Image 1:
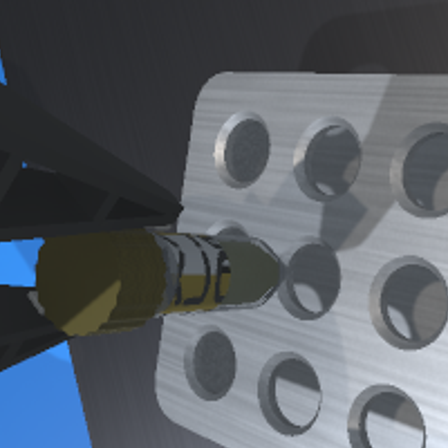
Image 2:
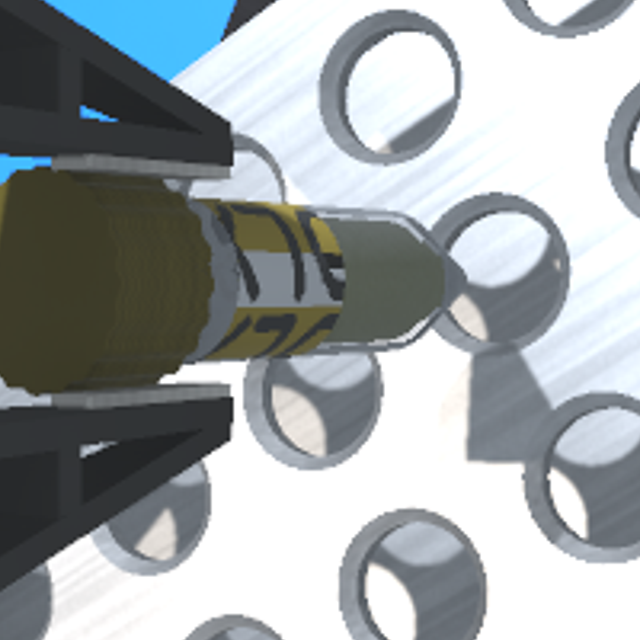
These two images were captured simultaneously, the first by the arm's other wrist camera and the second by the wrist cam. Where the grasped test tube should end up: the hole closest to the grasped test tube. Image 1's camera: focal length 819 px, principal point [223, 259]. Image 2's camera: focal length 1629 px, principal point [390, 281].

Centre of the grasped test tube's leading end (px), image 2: [453, 280]
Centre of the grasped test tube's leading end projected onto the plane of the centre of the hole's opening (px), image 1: [312, 273]
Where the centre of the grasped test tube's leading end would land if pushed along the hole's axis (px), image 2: [487, 289]
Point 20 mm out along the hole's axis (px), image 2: [422, 254]
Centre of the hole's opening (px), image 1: [306, 277]
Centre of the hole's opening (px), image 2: [491, 274]
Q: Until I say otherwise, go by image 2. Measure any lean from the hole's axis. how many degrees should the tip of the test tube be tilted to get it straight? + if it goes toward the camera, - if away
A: -8°
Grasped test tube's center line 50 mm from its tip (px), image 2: [135, 280]
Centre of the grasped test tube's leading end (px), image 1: [281, 271]
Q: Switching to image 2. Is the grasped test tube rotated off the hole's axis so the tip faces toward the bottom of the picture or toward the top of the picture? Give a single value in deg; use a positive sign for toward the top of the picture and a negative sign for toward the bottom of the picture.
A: 8
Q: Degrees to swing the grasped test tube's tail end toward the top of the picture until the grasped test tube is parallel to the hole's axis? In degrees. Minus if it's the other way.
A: 8
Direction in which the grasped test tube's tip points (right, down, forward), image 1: [0.57, 0.00, 0.82]
